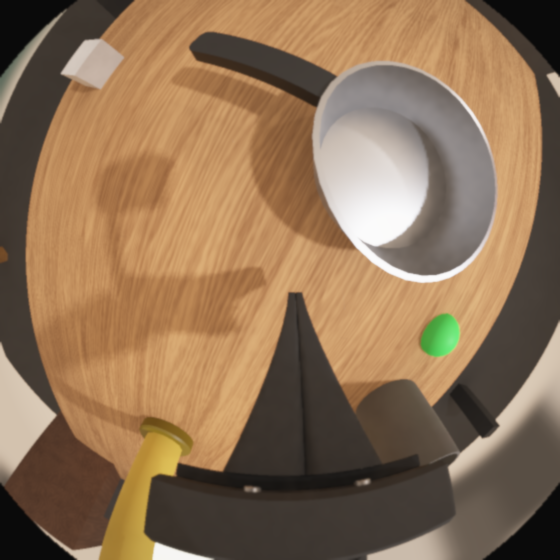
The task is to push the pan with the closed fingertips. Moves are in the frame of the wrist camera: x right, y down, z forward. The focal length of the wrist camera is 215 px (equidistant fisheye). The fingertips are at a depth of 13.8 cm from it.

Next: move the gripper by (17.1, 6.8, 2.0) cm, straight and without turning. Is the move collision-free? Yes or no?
Yes

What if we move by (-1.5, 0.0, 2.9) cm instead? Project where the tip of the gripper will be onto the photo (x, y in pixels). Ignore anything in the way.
(272, 295)

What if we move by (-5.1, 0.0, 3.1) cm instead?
(228, 295)

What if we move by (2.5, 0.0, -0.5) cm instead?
(334, 299)

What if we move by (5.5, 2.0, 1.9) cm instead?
(362, 321)

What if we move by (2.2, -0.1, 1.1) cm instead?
(324, 296)

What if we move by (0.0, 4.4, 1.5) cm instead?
(292, 355)

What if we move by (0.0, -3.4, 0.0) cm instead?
(294, 247)
